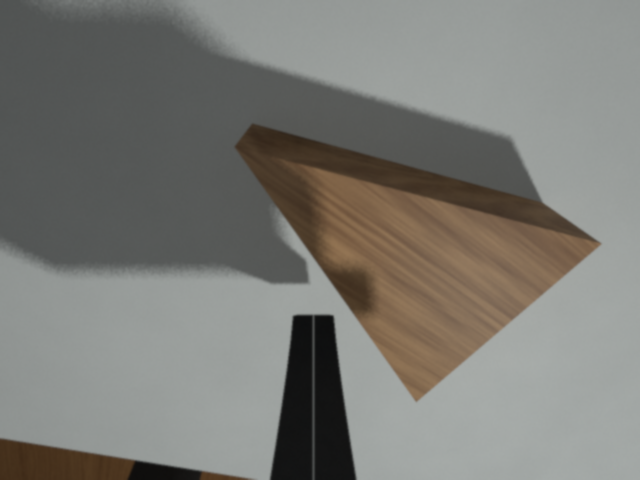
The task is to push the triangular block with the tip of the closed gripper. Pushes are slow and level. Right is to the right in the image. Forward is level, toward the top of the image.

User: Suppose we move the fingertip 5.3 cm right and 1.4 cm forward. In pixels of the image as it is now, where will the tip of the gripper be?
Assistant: (469, 286)

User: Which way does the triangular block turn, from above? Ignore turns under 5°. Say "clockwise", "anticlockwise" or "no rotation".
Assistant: anticlockwise
